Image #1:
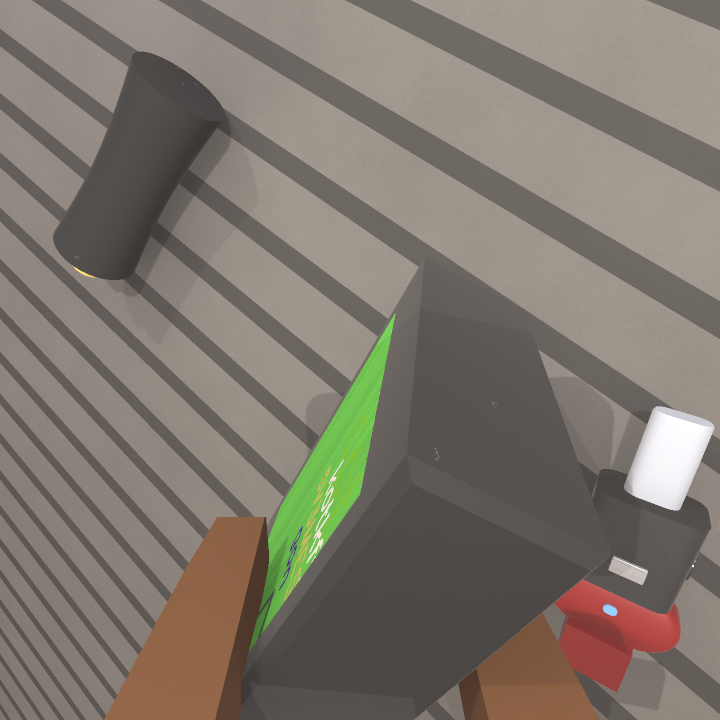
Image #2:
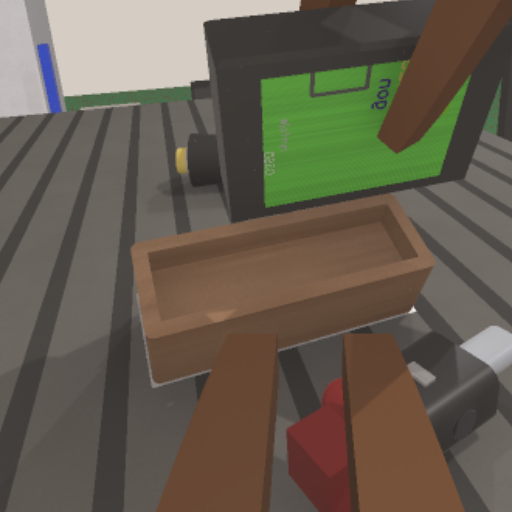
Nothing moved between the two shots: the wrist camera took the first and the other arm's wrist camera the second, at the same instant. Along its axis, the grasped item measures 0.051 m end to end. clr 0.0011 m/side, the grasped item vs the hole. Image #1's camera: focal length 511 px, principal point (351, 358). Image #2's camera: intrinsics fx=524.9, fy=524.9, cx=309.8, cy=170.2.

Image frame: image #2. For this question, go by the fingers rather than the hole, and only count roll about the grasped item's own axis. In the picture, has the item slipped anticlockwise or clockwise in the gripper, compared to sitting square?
clockwise
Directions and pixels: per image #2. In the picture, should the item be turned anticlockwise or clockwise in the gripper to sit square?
anticlockwise
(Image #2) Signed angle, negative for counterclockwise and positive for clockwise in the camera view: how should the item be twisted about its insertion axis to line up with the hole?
-5°
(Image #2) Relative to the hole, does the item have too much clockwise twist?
Yes.
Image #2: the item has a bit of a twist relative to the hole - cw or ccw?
cw
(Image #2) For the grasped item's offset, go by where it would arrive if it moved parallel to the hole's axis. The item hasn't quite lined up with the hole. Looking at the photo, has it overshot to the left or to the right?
It has overshot to the right.
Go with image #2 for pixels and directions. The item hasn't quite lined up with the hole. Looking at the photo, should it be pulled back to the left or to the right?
It should be pulled back to the left.
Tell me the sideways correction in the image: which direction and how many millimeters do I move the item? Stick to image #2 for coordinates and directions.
Left, 10.3 mm
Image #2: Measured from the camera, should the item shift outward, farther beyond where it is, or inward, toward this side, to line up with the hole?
Inward
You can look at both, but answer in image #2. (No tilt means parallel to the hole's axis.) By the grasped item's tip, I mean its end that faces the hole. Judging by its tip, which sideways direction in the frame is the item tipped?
Right
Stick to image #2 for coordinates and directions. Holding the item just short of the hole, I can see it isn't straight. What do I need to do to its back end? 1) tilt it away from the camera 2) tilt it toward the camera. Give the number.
1
